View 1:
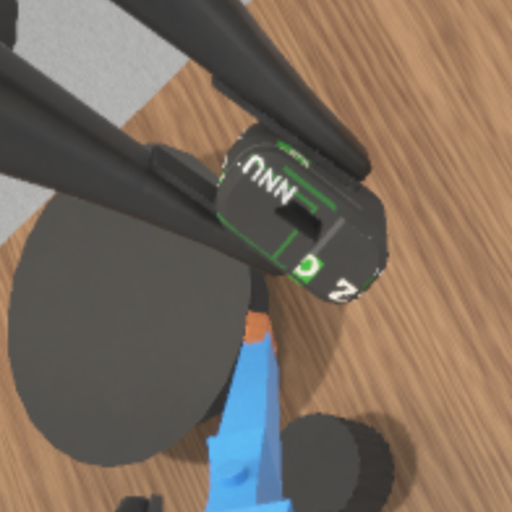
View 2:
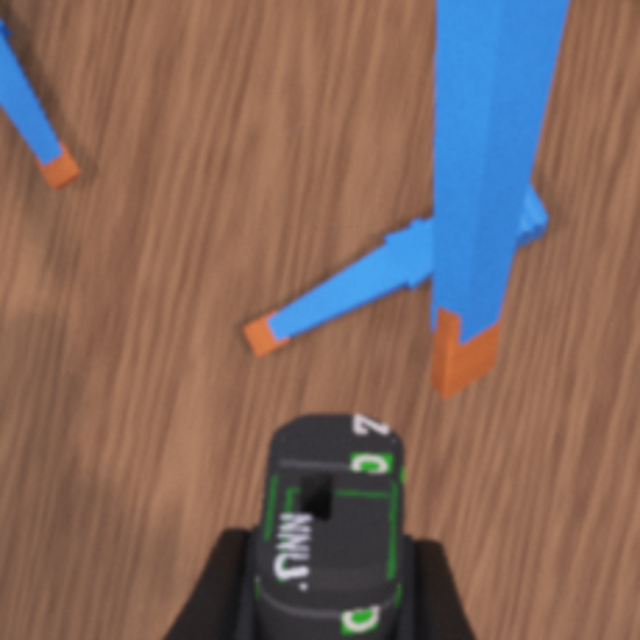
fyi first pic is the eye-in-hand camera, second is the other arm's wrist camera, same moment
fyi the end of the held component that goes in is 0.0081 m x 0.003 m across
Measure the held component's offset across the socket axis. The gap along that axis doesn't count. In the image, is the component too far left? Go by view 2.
No

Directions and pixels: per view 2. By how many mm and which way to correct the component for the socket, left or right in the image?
13.3 mm left

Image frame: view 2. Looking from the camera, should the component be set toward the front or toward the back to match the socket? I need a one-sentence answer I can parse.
It should be set toward the front.

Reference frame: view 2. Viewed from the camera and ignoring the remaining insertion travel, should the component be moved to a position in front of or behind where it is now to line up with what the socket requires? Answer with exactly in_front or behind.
in_front

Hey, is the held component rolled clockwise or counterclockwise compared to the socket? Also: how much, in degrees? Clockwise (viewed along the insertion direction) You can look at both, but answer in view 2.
Clockwise, 39°

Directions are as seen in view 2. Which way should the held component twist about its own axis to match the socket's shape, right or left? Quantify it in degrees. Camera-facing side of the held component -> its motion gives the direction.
Right, 39°

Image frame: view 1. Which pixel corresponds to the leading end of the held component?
[263, 332]

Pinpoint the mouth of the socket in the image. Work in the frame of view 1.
[302, 220]

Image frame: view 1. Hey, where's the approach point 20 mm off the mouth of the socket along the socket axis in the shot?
[299, 275]

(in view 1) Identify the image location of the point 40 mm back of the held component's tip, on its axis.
[248, 476]

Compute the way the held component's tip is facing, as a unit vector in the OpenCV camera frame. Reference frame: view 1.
[0.07, -0.59, 0.80]

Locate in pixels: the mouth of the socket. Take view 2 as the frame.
[316, 493]

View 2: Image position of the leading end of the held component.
[458, 377]

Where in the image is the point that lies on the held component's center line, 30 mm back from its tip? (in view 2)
[494, 79]

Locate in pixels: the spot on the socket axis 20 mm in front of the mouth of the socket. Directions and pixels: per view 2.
[323, 326]

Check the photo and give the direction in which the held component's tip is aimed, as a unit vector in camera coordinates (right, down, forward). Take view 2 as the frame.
[-0.03, 0.74, 0.68]

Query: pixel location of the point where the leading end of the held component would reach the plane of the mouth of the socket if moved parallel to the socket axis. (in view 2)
[446, 479]

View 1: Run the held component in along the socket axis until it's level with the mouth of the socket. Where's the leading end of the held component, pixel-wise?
[266, 296]
